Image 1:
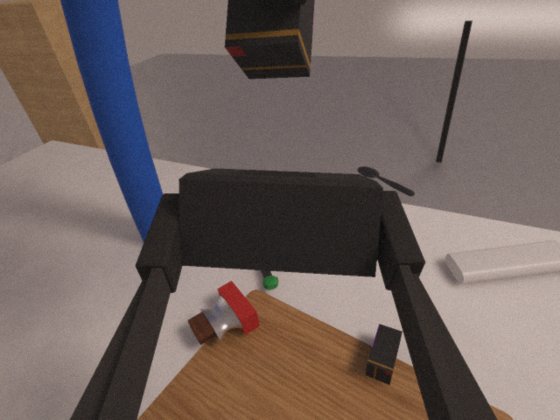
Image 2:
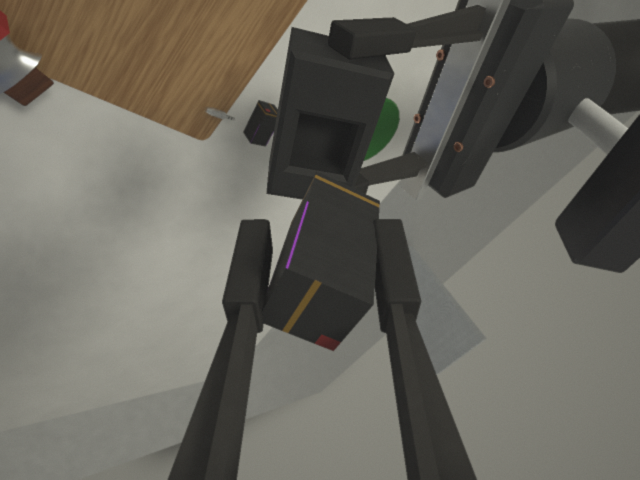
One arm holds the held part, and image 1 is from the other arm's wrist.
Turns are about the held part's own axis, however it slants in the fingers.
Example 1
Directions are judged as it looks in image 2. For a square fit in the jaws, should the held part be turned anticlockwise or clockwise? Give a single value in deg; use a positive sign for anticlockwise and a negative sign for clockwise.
+24
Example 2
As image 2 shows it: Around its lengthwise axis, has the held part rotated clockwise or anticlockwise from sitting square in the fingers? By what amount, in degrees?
24° clockwise
